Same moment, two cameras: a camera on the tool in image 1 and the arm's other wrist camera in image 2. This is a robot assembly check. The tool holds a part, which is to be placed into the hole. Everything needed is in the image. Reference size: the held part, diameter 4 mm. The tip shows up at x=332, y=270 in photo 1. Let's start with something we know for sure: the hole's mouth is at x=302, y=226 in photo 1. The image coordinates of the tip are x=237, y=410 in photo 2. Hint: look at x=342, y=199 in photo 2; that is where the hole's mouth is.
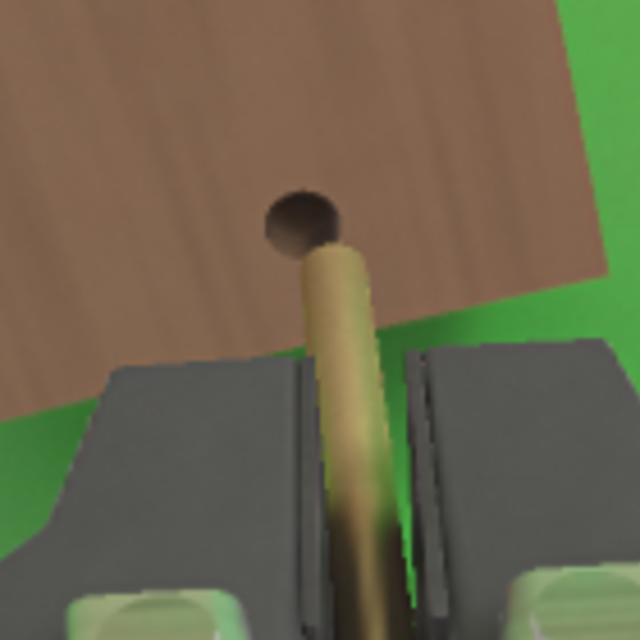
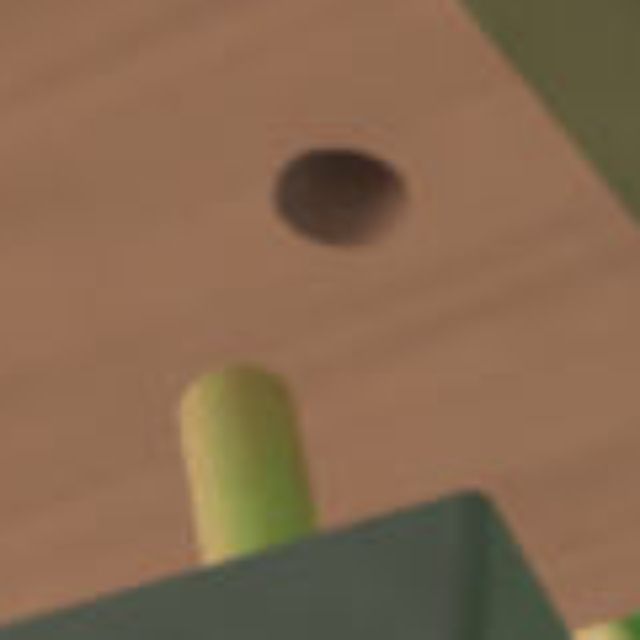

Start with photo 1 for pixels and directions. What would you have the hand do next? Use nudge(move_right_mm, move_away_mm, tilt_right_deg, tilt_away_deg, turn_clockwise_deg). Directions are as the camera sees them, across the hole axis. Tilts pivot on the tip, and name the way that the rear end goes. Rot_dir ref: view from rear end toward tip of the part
nudge(-1.8, 2.0, -3, -16, 0)
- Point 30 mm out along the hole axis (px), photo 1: x=307, y=465
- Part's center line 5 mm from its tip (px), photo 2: x=255, y=508
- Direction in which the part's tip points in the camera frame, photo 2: [-0.13, -0.71, 0.69]
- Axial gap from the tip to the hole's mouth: 11.3 mm
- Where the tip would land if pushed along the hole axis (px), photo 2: x=274, y=176
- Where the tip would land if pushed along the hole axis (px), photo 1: x=328, y=198
